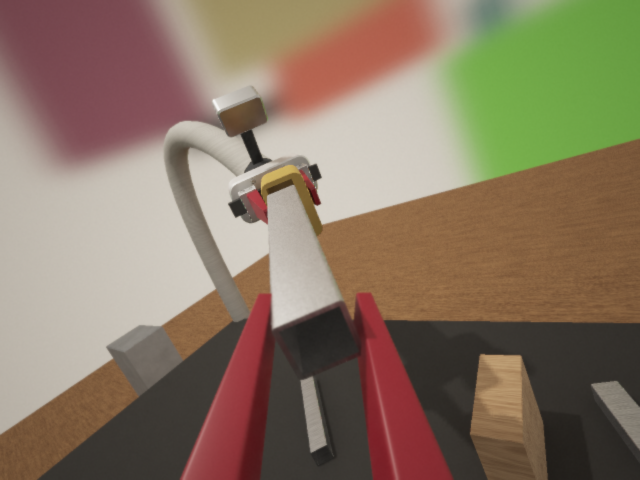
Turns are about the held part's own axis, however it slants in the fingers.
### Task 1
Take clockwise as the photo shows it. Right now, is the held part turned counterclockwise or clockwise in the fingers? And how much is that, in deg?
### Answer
counterclockwise, 21 degrees
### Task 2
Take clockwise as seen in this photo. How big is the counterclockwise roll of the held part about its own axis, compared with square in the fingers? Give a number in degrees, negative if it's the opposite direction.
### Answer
21
